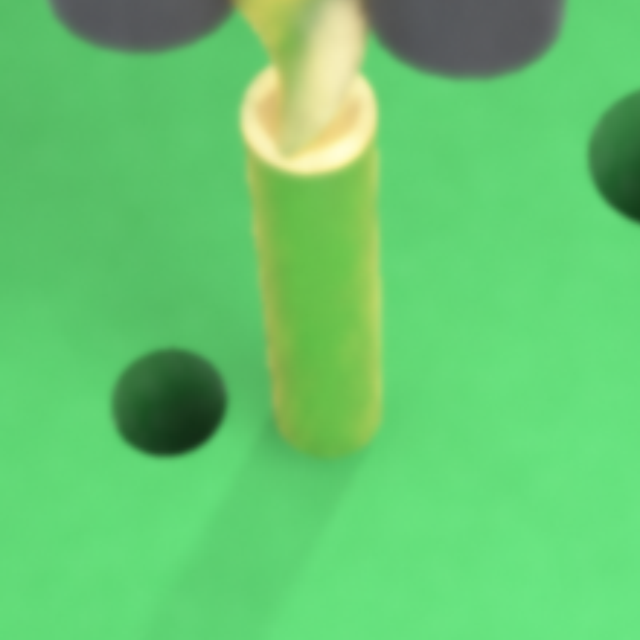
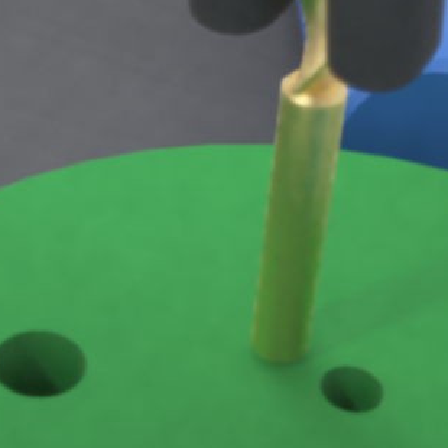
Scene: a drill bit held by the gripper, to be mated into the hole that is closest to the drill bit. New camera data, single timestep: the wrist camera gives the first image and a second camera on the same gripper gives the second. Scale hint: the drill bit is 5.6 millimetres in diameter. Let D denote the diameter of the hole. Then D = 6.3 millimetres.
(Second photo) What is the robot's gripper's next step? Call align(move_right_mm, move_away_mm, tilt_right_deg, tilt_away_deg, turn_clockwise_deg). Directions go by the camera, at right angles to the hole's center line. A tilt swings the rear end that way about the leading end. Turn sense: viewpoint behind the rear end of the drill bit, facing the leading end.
align(8.0, -2.9, 3, 1, 0)
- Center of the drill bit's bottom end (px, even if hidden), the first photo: [328, 413]
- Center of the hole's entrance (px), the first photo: [168, 402]
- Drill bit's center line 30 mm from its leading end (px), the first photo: [309, 120]
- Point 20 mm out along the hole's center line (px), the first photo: [111, 236]
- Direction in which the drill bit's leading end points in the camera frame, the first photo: [0.04, 0.40, 0.91]
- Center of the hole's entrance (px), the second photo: [352, 389]
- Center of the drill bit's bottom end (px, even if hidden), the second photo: [278, 346]
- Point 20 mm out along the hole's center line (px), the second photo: [396, 231]
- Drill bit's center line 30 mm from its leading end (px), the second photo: [313, 94]
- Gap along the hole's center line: 0.3 mm
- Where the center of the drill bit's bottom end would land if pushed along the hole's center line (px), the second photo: [277, 348]
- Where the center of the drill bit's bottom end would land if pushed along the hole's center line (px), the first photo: [329, 416]
